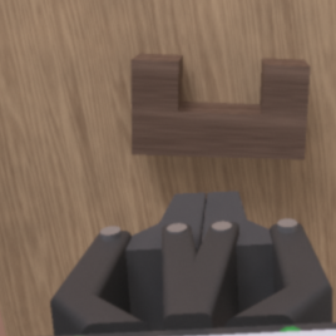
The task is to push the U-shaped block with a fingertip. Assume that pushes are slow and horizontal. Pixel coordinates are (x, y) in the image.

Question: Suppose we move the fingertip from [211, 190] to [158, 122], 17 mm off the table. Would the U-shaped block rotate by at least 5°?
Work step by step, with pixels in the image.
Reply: In the image, it goes mostly up.
The center of mass is at [220, 112].
The push's line passes left of the center of mass.
Pushing up, left of the center of mass, turns it clockwise.
Answer: Yes.
